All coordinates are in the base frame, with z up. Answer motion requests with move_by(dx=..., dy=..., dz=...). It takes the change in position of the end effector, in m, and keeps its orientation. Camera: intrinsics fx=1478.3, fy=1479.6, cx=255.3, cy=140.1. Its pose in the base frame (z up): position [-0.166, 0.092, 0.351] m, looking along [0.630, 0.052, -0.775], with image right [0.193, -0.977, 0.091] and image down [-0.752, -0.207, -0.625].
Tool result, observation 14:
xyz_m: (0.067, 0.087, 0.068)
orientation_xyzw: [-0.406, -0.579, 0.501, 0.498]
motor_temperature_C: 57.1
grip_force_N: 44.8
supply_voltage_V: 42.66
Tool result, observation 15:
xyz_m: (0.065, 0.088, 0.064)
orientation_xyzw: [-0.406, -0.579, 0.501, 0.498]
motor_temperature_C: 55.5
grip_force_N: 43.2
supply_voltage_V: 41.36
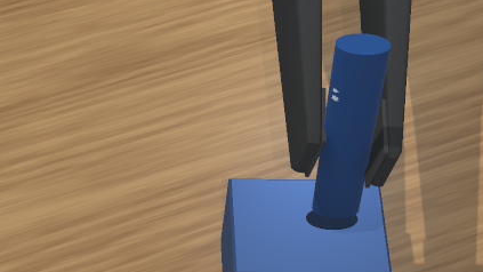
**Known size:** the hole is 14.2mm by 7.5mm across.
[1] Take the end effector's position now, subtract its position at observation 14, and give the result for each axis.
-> (-0.002, 0.001, -0.004)

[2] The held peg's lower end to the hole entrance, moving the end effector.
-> move_by(dx=-0.001, dy=0.000, dz=-0.004)

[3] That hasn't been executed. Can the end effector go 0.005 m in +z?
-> move_by(dx=0.000, dy=0.000, dz=0.005)

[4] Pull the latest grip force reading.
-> 43.2 N
